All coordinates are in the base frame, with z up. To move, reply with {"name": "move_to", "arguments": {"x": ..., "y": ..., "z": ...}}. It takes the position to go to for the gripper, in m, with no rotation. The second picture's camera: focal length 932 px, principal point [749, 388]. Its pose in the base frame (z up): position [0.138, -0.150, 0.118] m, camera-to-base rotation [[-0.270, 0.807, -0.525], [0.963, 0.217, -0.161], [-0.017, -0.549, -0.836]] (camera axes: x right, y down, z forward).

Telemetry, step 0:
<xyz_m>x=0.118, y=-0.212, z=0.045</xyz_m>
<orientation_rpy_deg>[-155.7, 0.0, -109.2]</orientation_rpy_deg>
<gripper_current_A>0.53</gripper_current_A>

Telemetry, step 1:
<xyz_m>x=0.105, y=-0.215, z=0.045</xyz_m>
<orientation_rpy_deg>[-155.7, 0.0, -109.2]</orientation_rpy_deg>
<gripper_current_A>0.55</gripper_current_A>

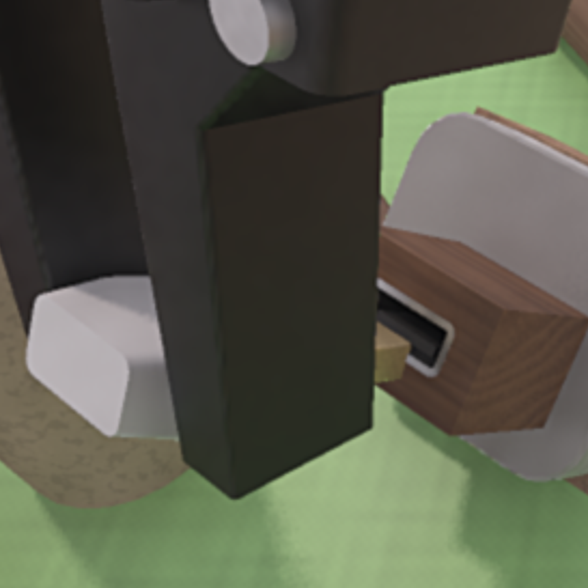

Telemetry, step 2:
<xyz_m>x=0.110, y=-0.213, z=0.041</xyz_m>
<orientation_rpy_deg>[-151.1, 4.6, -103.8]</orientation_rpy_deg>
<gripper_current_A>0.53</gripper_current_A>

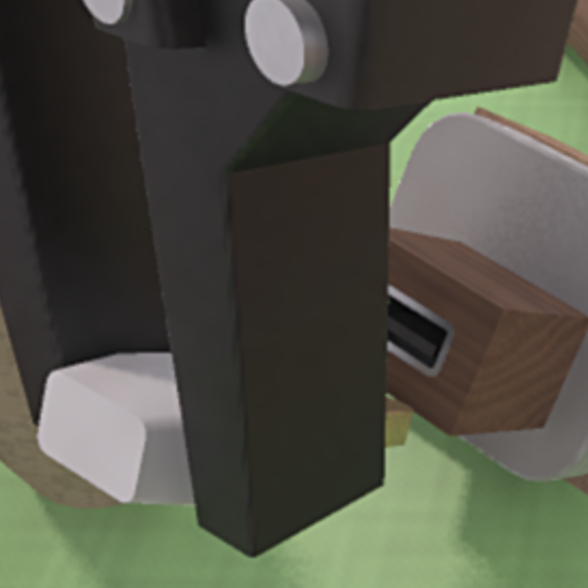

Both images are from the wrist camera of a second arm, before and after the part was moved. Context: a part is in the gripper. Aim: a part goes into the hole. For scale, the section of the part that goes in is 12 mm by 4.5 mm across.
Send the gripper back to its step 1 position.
{"name": "move_to", "arguments": {"x": 0.105, "y": -0.215, "z": 0.045}}
